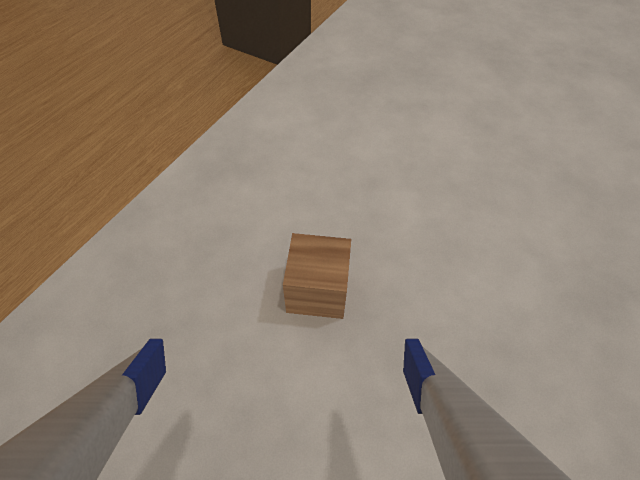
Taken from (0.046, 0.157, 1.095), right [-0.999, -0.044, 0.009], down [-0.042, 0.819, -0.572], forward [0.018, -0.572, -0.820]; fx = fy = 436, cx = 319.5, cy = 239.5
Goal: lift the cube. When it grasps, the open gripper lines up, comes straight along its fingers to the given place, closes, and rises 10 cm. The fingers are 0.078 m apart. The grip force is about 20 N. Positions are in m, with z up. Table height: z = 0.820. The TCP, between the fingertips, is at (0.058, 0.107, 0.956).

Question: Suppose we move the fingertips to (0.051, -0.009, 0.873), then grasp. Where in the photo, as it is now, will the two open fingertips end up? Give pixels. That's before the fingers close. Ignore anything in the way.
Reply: (258, 224) and (381, 224)

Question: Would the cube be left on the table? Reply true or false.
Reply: true

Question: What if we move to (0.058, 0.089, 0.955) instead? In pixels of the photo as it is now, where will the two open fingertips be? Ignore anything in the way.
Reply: (180, 307) and (401, 307)

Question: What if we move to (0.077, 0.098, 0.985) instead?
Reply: (77, 286) and (352, 286)
